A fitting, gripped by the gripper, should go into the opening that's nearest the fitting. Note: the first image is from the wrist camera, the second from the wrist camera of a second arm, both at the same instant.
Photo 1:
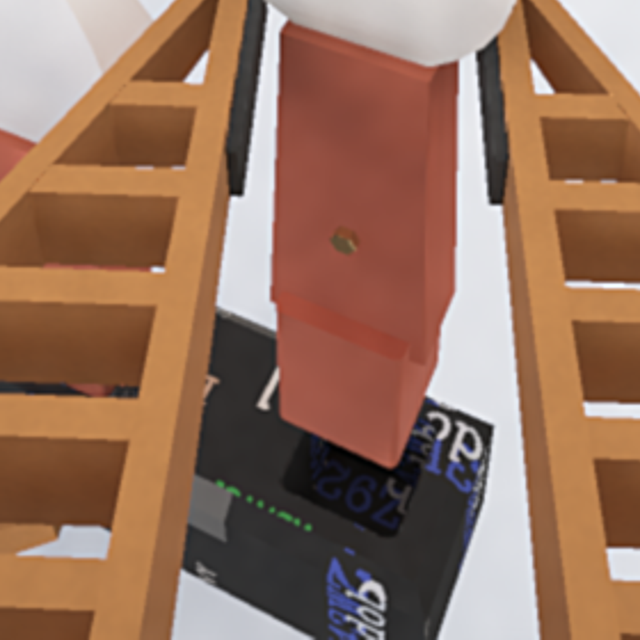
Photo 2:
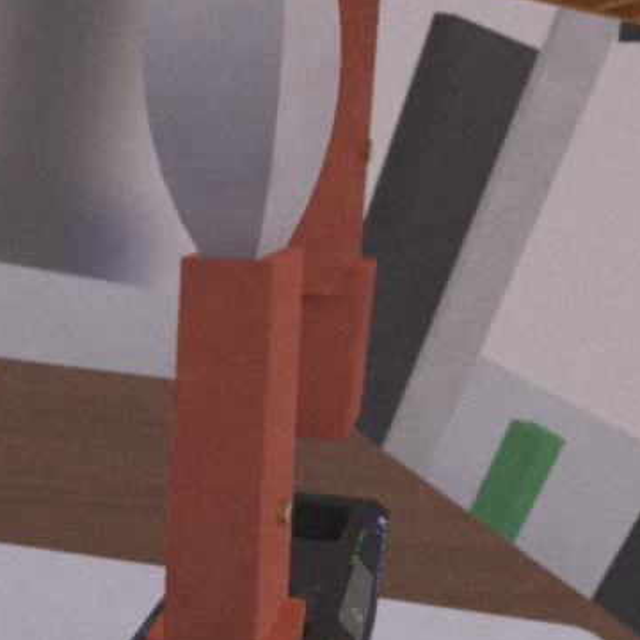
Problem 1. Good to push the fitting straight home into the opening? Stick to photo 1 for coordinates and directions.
Yes. It's lined up and straight, so push it straight in.
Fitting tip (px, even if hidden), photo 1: (360, 389)
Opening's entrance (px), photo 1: (360, 453)
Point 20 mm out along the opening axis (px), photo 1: (362, 364)
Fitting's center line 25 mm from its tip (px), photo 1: (364, 262)
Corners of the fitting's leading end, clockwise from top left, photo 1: (332, 318), (436, 362), (392, 469), (281, 418)
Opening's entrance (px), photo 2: (293, 516)
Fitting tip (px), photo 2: (301, 422)
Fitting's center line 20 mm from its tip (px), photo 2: (313, 277)
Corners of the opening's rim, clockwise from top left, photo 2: (254, 494), (351, 505), (338, 541), (231, 528)
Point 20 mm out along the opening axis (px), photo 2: (304, 385)
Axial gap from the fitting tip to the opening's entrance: 14.7 mm
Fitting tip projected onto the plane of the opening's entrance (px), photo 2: (294, 517)
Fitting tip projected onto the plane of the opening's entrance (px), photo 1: (359, 453)

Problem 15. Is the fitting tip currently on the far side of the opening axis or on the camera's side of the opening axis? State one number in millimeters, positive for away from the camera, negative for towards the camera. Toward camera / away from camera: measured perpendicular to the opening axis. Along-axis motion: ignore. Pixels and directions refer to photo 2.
-0.2

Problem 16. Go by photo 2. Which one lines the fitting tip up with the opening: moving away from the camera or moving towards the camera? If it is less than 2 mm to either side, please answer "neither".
neither
